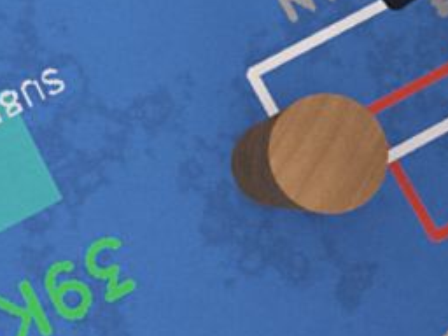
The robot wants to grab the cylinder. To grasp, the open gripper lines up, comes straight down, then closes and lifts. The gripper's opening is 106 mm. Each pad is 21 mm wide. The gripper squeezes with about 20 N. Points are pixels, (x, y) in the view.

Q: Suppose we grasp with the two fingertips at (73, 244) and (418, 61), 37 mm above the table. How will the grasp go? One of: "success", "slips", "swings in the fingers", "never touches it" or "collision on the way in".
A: success
